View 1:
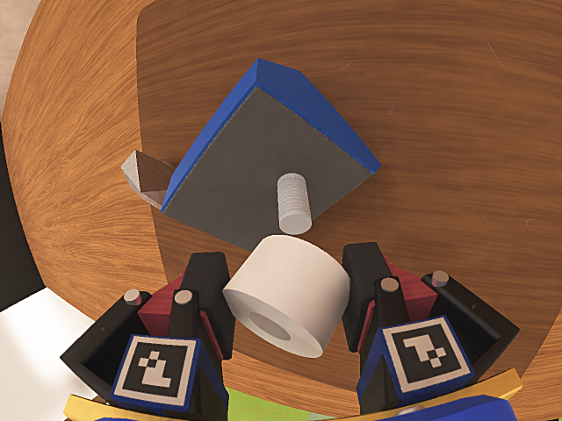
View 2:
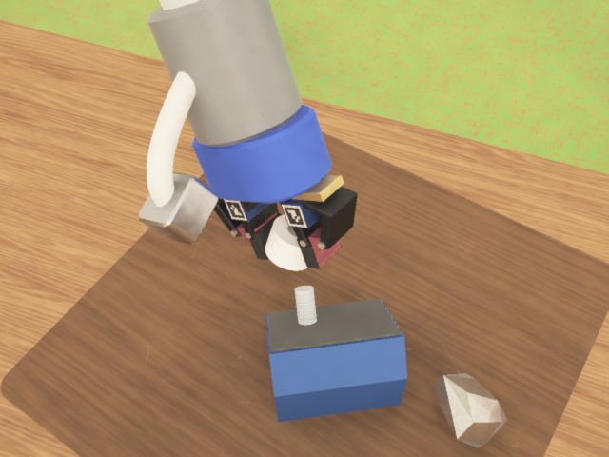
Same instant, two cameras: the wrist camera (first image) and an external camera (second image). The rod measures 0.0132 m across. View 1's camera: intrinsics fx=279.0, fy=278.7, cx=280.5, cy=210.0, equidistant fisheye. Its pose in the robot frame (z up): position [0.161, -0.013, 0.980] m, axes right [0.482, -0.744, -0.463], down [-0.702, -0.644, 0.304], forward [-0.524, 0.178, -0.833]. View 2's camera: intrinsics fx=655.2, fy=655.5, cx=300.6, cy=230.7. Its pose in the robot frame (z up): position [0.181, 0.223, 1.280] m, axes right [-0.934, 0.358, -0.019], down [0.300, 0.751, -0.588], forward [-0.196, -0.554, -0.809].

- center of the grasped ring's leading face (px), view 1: [303, 273]
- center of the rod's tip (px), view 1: [295, 224]
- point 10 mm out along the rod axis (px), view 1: [297, 244]
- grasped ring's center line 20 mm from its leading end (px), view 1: [270, 324]
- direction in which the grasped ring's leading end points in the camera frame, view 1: [0.50, -0.63, 0.60]
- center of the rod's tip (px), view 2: [304, 288]
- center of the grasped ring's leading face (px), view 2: [289, 253]
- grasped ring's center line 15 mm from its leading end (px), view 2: [295, 237]
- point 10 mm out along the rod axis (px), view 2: [302, 275]
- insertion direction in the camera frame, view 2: [0.10, 0.97, 0.24]
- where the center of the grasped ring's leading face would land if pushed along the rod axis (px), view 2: [293, 293]
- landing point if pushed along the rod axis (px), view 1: [296, 207]
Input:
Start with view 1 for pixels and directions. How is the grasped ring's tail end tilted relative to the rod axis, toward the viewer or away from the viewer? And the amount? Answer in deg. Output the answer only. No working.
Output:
toward, 5°
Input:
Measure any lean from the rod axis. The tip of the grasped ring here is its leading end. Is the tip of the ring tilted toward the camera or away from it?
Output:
away
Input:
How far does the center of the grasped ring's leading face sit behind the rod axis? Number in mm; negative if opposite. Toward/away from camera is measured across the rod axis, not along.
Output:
-10.3
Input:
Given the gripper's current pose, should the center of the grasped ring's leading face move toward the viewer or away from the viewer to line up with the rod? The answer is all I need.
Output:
away
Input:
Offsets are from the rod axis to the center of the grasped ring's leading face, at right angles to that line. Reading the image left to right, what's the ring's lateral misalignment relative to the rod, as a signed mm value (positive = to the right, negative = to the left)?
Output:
+1.1 mm
